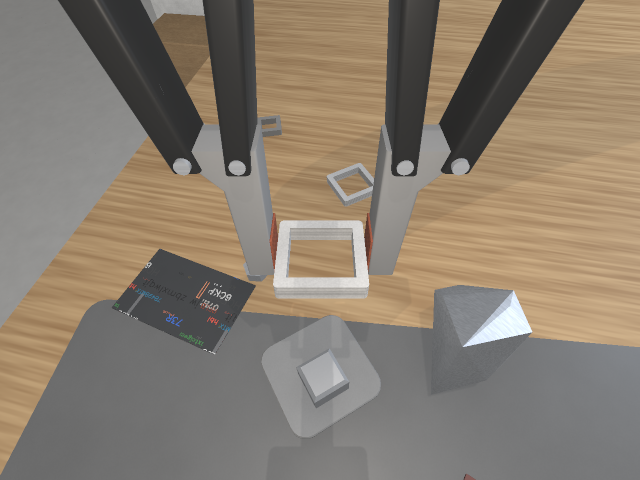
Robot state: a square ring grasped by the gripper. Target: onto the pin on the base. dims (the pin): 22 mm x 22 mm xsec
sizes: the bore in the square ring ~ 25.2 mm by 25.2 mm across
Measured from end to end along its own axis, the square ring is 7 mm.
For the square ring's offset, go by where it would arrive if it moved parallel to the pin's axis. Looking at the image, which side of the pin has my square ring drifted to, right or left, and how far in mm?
Right, 5 mm

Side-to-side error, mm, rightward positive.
5 mm

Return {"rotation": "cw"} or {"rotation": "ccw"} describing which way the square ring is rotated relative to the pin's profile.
{"rotation": "cw"}

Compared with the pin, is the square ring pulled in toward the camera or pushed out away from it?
Pushed out

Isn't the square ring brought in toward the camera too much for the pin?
No

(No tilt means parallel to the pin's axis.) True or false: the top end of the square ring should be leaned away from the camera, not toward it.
False

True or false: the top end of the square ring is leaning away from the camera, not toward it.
True
